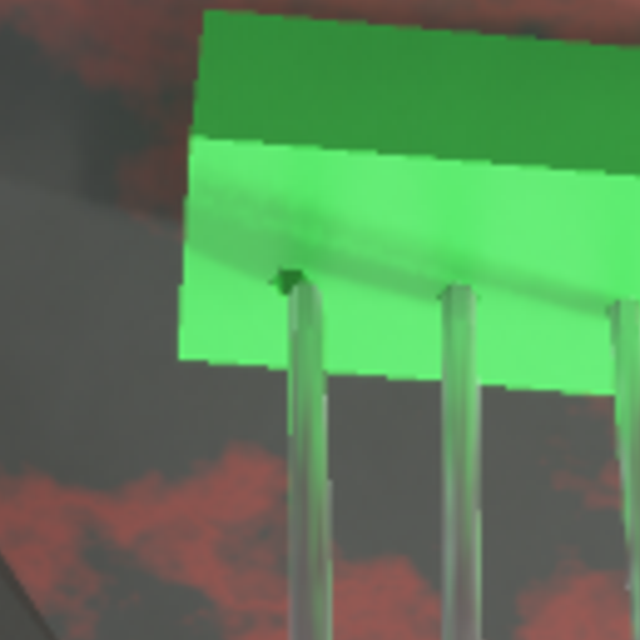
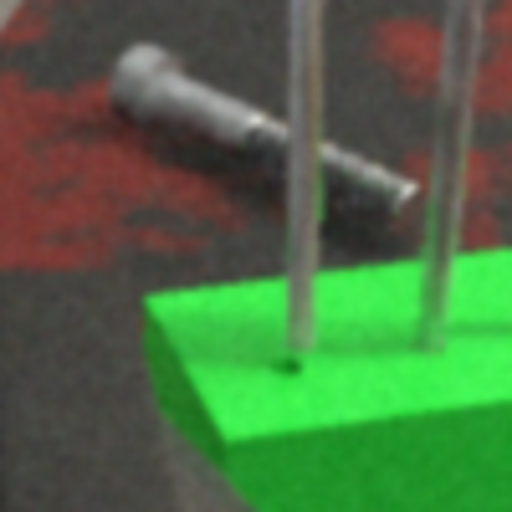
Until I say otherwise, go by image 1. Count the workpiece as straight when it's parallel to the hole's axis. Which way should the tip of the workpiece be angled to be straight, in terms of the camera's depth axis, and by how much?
Toward the camera, 11°
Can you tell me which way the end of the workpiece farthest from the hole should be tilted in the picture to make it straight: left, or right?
Left
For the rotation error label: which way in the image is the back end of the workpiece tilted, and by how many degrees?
Right, 2°
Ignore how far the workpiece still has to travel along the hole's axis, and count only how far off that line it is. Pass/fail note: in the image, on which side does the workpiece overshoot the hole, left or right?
Right
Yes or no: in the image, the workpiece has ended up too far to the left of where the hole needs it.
No
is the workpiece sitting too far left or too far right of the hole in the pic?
too far right
